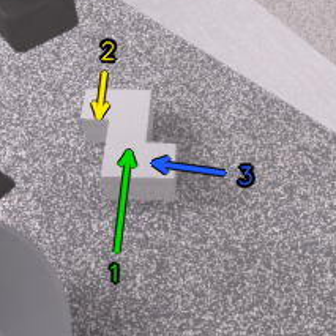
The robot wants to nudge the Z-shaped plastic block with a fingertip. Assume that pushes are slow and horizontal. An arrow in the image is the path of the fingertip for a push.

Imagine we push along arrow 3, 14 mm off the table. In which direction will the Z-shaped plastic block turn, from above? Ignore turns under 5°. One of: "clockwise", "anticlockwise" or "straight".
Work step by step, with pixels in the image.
The push goes from (223, 172) to (154, 163).
In the image, it goes mostly left.
The center of mass is at (129, 142).
The push's line passes below the center of mass.
Pushing left, below the center of mass, turns it clockwise.
Answer: clockwise
